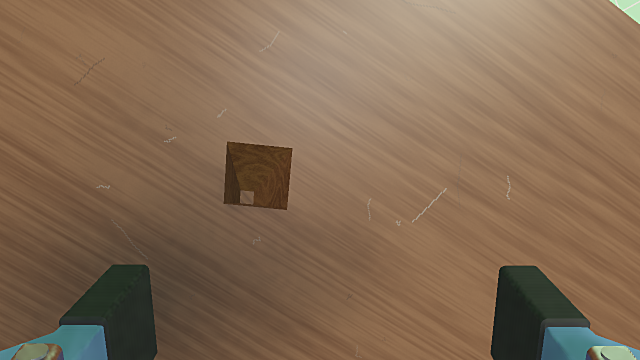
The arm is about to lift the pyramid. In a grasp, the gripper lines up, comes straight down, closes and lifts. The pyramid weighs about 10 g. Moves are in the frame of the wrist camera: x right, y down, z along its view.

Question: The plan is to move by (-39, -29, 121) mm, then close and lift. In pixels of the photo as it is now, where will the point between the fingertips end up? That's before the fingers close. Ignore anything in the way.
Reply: (241, 183)

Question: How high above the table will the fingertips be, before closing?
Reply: 23 mm

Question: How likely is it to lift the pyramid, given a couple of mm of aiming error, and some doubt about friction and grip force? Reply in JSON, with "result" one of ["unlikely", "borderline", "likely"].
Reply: {"result": "likely"}

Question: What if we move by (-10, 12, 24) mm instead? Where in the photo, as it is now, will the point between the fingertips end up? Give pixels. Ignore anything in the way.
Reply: (287, 329)

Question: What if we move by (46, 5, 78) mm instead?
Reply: (438, 270)

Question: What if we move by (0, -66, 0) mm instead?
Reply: (323, 28)

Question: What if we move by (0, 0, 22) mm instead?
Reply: (323, 290)
